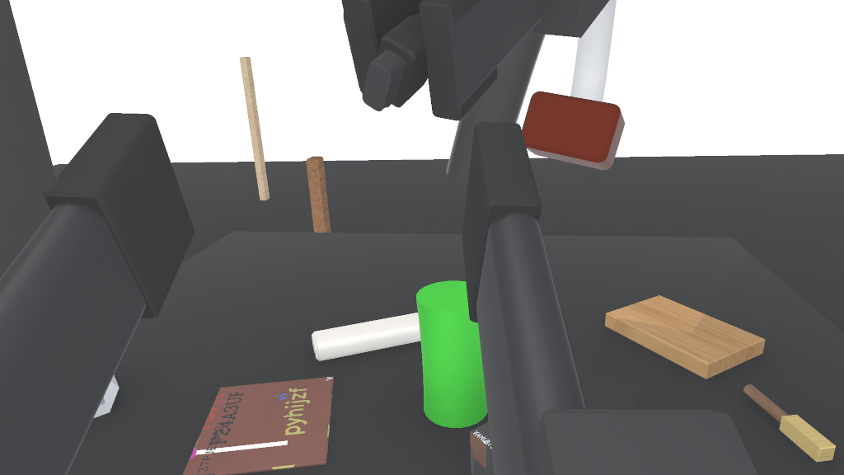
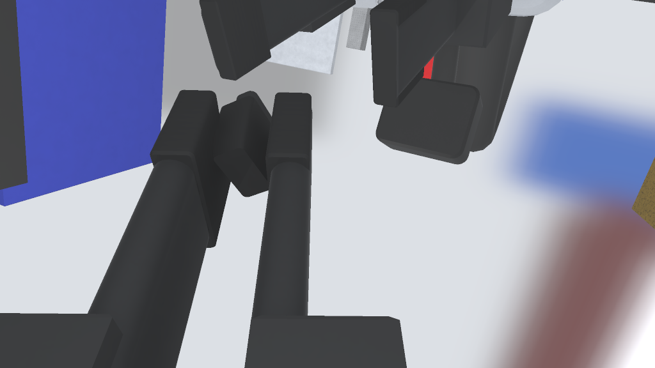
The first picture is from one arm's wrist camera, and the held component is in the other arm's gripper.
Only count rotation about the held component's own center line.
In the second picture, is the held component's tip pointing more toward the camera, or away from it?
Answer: Away
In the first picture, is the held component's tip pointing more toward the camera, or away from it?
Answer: Toward
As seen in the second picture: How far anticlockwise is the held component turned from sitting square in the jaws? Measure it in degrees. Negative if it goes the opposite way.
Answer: +26
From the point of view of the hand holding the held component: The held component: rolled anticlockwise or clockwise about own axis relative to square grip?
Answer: Anticlockwise
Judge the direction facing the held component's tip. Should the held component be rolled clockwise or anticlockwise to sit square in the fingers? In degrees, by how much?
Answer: Anticlockwise, 26°
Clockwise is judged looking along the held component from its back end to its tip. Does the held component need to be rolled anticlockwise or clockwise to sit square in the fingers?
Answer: Clockwise
